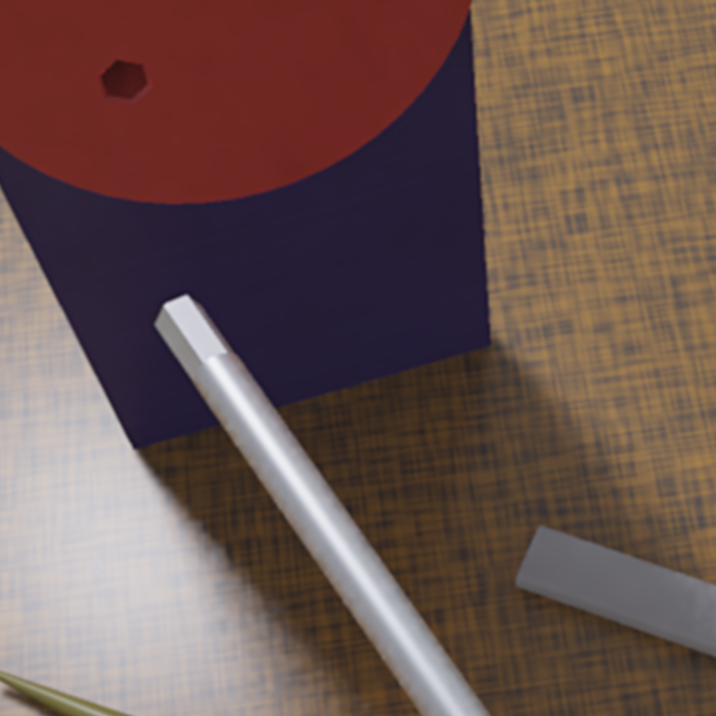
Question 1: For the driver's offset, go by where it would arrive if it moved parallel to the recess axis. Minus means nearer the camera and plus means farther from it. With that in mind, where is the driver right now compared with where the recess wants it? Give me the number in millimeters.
-1.6 mm
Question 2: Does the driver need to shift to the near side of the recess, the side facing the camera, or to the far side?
far
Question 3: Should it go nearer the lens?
No
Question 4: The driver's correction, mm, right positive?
2.1 mm
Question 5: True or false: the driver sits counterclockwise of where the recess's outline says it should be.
True.
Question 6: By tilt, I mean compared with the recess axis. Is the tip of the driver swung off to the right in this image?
No.
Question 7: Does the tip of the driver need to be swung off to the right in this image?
Yes.
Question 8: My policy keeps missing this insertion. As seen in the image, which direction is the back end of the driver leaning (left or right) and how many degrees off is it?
Right, 16 degrees
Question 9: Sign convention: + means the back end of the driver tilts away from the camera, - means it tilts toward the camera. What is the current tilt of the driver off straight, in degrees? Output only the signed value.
+3
